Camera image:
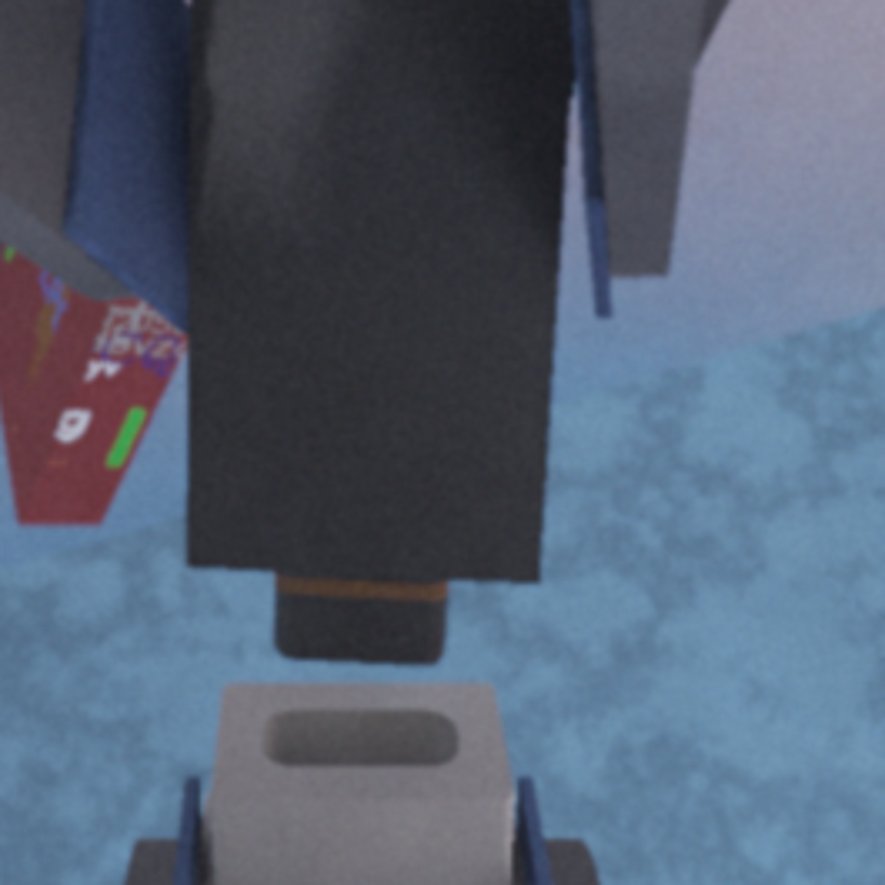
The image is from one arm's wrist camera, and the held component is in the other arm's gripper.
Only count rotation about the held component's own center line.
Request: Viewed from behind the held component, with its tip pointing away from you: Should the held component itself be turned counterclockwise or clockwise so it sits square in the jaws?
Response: Clockwise
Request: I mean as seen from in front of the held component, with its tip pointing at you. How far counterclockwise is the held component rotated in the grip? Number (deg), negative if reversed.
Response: -8
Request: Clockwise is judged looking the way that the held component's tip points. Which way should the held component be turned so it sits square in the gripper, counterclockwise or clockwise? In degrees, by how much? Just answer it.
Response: Clockwise, 8°
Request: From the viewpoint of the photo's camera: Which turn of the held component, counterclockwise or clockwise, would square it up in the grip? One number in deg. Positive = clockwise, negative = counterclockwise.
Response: 8
